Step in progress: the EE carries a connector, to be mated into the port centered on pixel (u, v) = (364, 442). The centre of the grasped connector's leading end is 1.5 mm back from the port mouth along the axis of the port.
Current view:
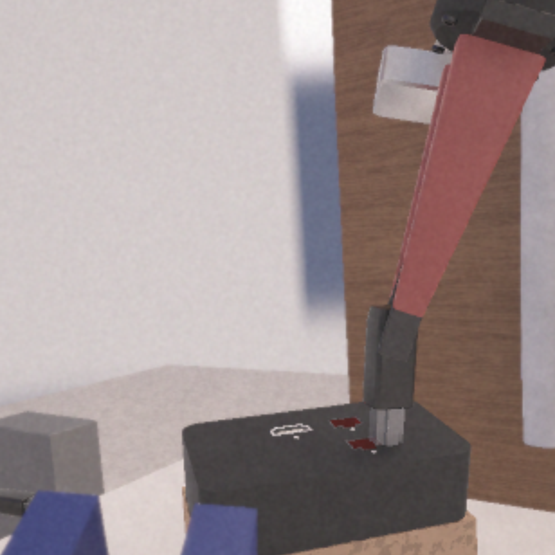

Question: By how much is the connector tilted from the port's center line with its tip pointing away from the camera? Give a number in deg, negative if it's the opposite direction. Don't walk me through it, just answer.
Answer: -6.3

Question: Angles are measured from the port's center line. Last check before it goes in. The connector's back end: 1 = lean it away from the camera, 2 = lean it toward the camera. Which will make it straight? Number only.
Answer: 2

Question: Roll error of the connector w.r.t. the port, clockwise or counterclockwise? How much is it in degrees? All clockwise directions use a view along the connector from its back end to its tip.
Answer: Can't tell exactly from this view: somewhere between 10.0 degrees clockwise and 18.0 degrees counterclockwise. A closer look or another angle would help.
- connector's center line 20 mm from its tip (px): (388, 391)
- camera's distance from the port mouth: 25.4 cm
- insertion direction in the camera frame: [0.01, 0.96, 0.29]
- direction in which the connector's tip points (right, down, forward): [-0.03, 0.98, 0.19]
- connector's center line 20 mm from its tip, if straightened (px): (386, 393)
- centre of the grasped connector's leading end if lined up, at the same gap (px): (365, 439)
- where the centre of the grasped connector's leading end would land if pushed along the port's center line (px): (385, 444)
